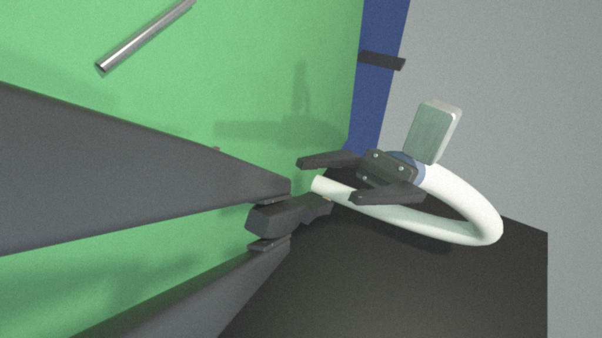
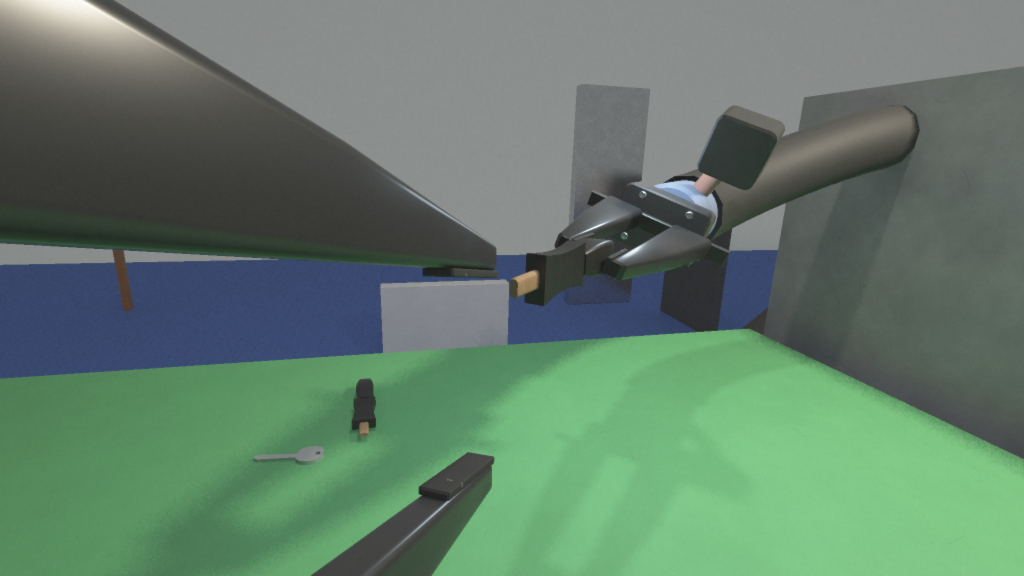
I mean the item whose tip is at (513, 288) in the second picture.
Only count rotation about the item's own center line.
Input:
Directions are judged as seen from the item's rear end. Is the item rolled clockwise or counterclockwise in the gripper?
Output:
Clockwise
